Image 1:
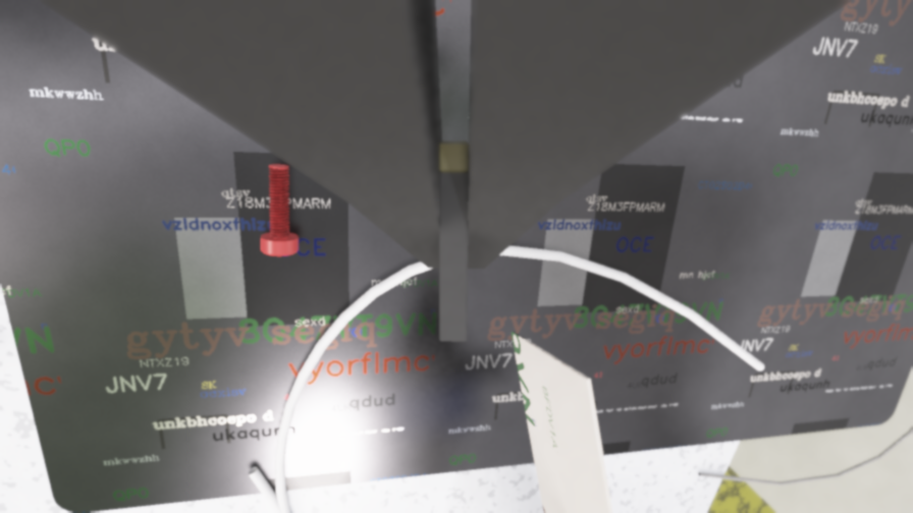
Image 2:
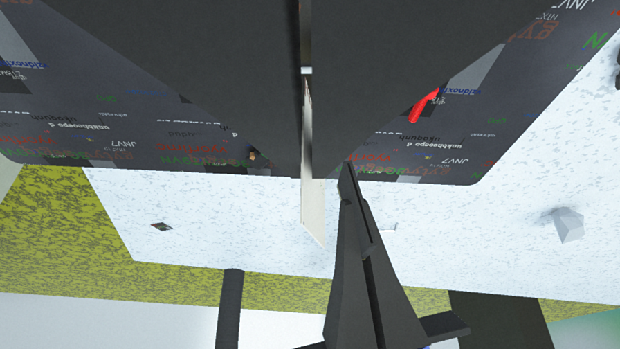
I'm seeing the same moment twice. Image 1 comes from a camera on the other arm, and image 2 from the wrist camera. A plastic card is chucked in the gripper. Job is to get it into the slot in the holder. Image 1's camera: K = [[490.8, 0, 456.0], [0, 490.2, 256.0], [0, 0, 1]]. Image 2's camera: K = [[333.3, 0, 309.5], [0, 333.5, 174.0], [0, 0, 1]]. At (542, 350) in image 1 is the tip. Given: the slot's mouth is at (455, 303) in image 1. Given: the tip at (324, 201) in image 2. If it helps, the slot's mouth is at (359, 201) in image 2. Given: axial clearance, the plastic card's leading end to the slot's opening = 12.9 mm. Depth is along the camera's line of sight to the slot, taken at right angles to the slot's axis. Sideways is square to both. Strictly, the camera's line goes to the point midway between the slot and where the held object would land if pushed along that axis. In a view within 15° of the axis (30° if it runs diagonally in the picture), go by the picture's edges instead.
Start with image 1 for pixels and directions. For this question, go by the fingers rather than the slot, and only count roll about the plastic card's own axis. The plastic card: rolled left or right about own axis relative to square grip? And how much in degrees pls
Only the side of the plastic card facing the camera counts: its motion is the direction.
0°
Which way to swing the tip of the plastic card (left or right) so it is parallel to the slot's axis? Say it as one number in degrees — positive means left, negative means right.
-11
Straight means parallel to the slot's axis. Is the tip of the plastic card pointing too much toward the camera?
No
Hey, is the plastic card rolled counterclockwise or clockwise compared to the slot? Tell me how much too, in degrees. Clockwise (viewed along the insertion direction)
clockwise, 13°
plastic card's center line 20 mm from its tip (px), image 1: (555, 419)
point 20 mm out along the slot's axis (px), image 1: (455, 372)
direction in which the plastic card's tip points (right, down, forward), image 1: [-0.18, -0.98, -0.08]
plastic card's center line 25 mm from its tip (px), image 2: (320, 190)
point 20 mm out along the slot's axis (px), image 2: (365, 188)
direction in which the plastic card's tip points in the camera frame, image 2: [0.13, 0.30, 0.94]
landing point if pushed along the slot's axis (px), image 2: (322, 209)
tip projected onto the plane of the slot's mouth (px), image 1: (544, 304)
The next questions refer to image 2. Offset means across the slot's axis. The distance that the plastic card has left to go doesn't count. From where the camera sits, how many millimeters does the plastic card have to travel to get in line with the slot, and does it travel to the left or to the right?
20 mm, to the right
